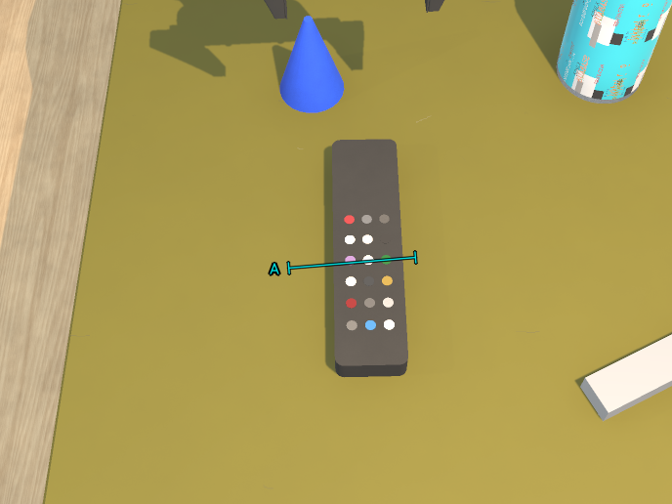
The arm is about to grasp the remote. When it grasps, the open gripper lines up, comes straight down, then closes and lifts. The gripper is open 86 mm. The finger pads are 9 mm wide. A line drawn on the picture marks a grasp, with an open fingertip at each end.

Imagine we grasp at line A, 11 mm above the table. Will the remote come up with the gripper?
Yes.
